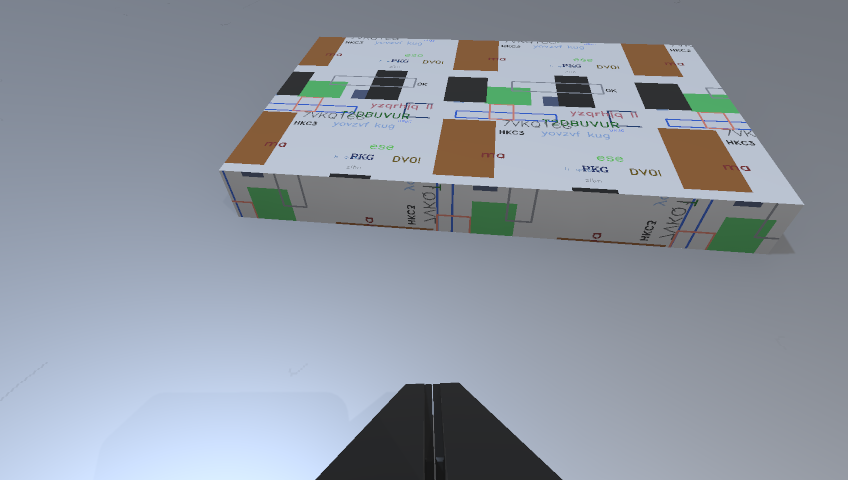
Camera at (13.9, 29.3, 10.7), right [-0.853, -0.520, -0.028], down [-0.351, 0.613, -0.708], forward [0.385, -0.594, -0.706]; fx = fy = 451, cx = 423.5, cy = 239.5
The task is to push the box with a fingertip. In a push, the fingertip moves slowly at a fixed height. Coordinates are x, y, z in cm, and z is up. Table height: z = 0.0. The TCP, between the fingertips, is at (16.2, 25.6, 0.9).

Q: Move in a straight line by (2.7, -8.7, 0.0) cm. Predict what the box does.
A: It slides along with almost no turn.

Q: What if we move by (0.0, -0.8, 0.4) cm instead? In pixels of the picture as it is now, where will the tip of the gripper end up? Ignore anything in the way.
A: (451, 375)

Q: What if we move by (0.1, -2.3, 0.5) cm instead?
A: (477, 323)
